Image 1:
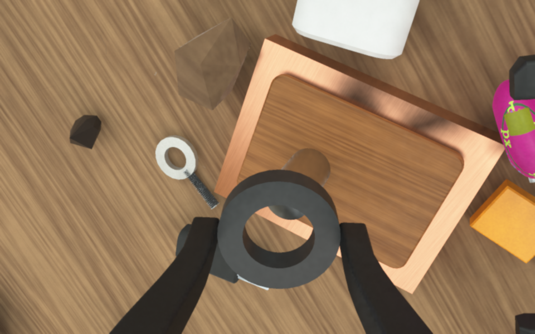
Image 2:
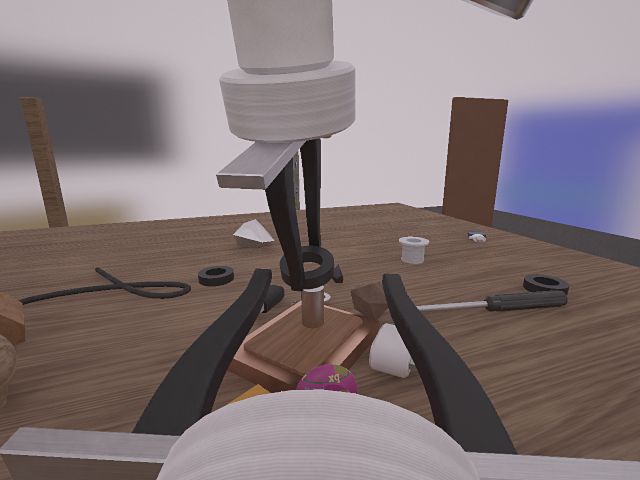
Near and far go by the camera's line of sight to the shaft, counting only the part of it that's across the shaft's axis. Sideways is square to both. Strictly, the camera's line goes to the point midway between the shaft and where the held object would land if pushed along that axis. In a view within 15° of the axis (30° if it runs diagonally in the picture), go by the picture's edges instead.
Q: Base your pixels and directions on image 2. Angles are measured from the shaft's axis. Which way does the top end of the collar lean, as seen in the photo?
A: Left
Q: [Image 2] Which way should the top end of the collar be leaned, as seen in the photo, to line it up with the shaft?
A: Right
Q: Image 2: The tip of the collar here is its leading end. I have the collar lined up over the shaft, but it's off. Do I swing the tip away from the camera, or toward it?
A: Toward the camera.
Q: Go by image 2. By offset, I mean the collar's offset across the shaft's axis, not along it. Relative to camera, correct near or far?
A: Far
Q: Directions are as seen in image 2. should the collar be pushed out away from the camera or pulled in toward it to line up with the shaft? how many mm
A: pushed out away from the camera, 0.6 mm
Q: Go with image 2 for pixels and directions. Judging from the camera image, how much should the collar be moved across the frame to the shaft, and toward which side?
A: 2.9 mm toward the right
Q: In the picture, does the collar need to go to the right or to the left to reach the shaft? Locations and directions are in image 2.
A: It needs to go to the right.
